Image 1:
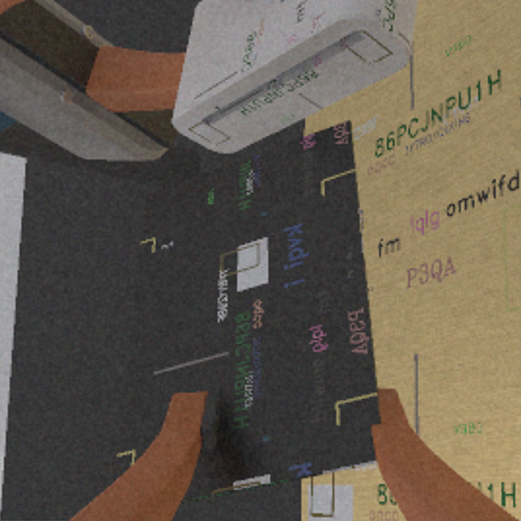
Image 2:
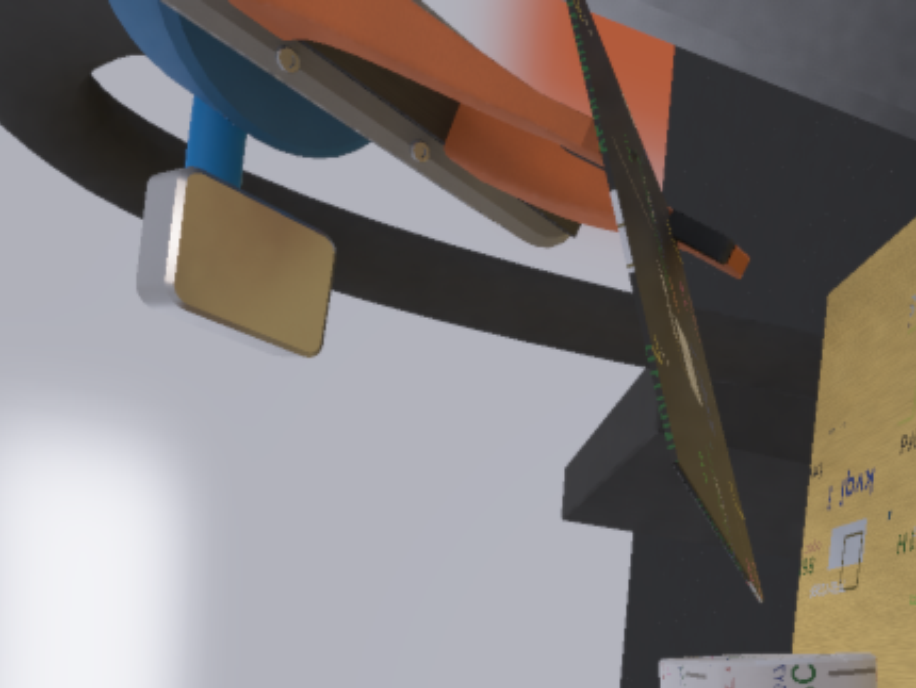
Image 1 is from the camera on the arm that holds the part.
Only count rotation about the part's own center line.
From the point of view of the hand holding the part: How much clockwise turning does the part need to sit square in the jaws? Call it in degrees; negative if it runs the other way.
23.2

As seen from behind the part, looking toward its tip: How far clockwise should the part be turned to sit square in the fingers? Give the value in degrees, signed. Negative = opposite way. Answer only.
23.2
